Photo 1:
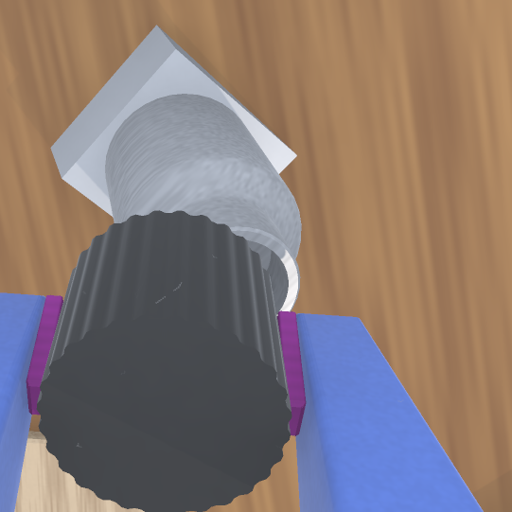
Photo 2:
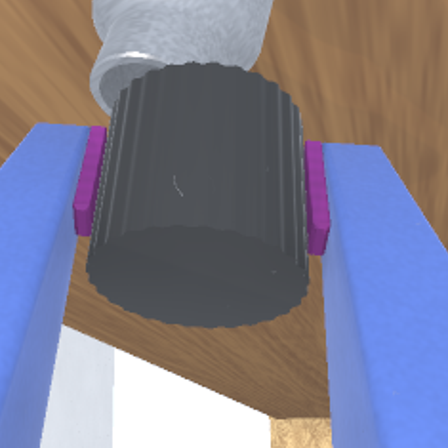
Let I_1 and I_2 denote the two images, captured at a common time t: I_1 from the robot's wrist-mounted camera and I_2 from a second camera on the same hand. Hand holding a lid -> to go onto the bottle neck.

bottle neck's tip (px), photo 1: (231, 290)
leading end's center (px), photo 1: (169, 302)
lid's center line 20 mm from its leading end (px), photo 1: (163, 404)
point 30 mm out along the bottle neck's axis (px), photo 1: (298, 449)
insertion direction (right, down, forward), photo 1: [-0.07, -0.45, 0.89]
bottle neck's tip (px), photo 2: (149, 99)
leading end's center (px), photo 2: (205, 125)
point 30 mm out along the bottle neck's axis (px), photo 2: (78, 298)
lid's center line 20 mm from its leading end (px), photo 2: (196, 260)
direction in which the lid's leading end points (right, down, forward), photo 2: [0.10, -0.75, 0.65]
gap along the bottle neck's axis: 2.4 mm
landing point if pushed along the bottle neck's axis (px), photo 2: (209, 111)
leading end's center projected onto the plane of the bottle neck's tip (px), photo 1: (166, 292)
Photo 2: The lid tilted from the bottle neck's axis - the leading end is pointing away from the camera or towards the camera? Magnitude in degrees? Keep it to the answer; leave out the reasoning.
away, 2.8°
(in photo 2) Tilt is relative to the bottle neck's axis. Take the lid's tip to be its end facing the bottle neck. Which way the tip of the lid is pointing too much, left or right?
It points too much to the left.
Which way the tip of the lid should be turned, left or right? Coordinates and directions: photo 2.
It should be turned to the right.
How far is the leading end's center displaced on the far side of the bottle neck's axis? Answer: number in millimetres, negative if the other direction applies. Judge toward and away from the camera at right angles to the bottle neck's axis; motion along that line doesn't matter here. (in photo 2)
-1.5
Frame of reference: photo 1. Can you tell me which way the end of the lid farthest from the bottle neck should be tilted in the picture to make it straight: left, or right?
Right
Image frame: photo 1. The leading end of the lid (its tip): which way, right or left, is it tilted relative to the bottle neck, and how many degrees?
Right, 9.8°
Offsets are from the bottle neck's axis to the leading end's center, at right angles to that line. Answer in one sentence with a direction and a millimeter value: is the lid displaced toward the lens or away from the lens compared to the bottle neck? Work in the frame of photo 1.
It is displaced 2.9 mm toward the lens.
